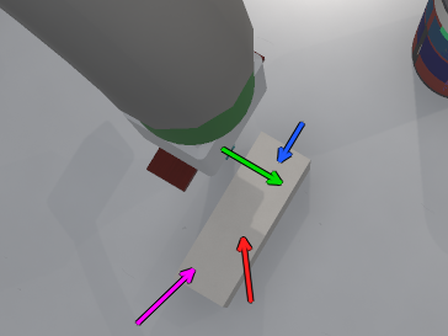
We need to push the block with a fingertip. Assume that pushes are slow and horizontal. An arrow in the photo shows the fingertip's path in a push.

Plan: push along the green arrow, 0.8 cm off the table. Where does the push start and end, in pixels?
From (223, 149) to (279, 182)

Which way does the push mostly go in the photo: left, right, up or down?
right

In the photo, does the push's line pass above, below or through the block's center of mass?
Above it

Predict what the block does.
It slides, and turns clockwise by about 25° (seen from above).
